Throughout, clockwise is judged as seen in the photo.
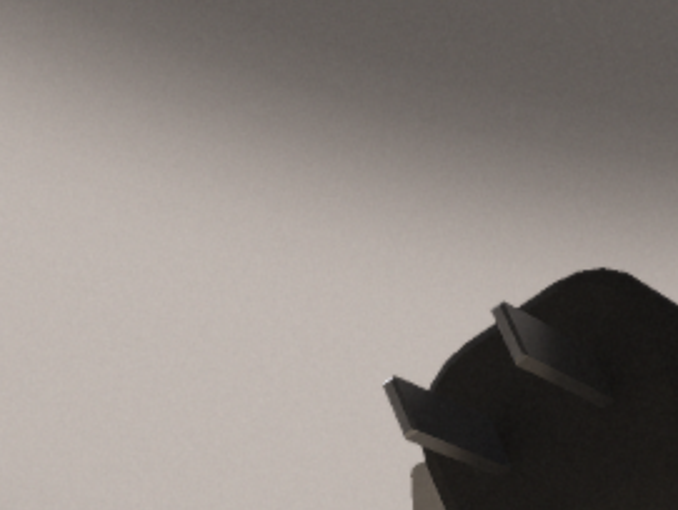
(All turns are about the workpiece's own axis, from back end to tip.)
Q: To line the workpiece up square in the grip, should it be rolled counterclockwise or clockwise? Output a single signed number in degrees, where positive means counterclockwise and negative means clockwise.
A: -18.5
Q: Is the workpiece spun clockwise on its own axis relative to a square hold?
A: no
